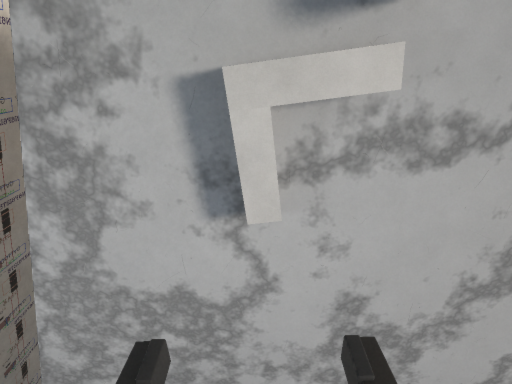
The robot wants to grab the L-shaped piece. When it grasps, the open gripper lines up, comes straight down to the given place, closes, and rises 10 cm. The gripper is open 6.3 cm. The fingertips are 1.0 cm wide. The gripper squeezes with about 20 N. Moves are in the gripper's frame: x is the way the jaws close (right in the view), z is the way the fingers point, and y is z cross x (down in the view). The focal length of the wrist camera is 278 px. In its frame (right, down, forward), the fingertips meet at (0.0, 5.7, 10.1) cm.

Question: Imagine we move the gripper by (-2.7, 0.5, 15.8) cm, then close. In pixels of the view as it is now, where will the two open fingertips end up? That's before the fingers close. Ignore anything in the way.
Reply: (190, 187) and (260, 185)

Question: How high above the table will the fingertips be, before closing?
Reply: 0.4 cm

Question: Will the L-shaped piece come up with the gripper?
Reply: No
